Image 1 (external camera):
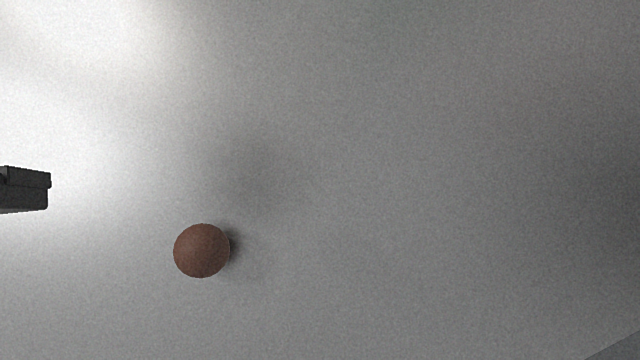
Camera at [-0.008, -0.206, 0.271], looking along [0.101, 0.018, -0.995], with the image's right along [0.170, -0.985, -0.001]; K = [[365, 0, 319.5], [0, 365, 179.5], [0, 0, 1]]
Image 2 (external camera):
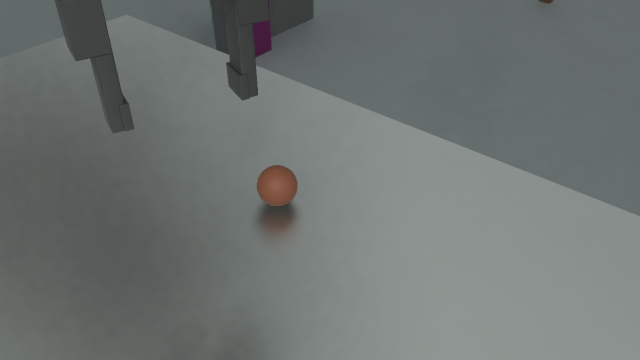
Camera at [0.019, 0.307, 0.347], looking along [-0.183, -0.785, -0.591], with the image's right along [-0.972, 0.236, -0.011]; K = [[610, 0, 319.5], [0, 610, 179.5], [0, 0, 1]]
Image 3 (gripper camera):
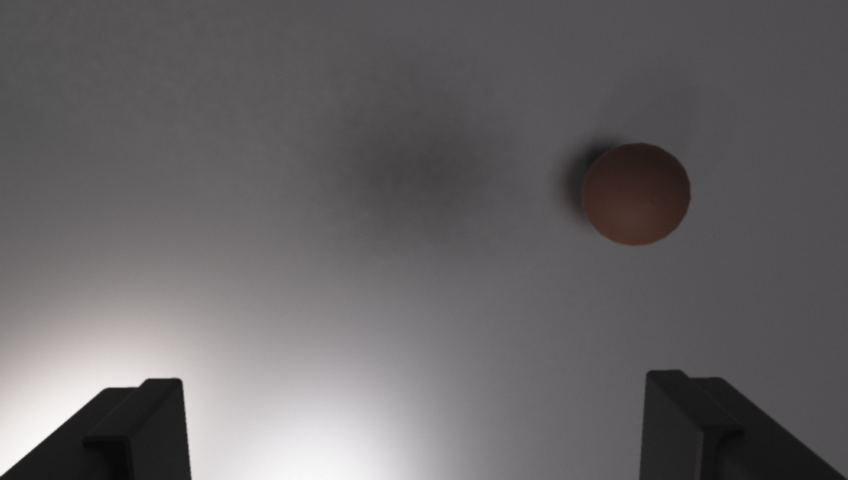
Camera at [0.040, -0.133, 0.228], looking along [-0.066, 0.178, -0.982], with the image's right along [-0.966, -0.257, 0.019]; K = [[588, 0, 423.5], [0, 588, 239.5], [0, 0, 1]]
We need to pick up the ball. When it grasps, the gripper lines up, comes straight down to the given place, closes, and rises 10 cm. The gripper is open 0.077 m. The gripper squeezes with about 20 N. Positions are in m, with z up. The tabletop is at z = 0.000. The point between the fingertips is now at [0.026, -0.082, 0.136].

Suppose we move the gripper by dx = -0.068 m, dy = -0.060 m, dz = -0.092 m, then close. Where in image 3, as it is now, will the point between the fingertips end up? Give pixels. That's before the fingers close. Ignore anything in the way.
[671, 167]

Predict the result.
The fingers miss it, and close on air.

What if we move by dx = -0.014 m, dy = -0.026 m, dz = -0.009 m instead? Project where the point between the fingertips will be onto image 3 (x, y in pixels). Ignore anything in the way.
[526, 303]

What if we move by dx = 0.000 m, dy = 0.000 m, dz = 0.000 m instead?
[417, 442]

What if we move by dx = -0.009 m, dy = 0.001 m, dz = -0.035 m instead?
[453, 373]

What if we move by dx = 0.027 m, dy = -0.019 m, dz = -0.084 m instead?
[343, 220]
